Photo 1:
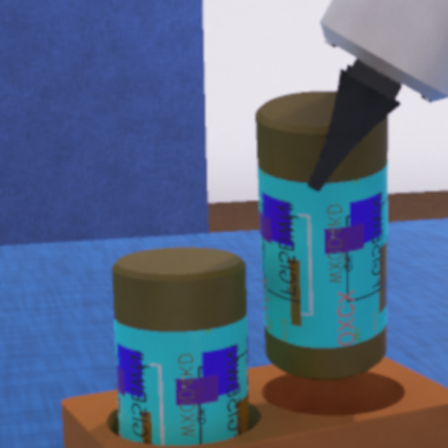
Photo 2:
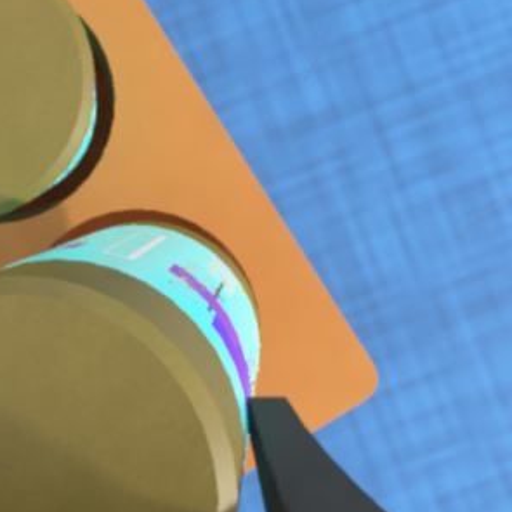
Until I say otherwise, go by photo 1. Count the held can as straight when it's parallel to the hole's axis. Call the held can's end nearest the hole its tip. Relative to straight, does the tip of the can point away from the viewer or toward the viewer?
away
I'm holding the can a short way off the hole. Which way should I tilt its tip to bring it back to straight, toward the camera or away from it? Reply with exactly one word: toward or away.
toward
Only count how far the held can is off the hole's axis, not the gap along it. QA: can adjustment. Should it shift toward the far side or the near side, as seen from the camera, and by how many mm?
Near side, 1.8 mm
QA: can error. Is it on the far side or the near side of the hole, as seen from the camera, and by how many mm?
Far side, 1.8 mm
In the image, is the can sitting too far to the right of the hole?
No
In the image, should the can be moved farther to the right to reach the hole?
Yes
